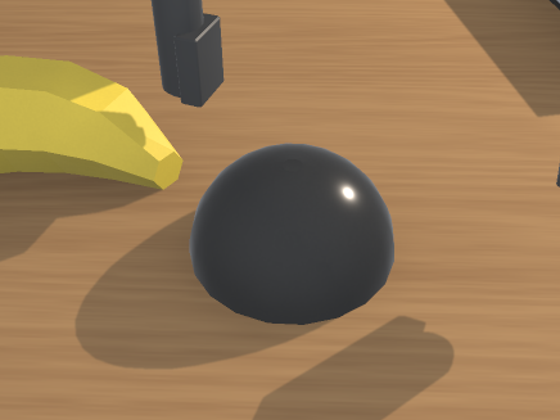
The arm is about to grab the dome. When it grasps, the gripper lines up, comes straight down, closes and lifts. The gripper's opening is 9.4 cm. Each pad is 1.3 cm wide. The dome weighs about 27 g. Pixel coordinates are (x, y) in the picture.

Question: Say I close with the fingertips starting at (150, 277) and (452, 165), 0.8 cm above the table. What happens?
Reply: It's held firmly, and lifts cleanly.
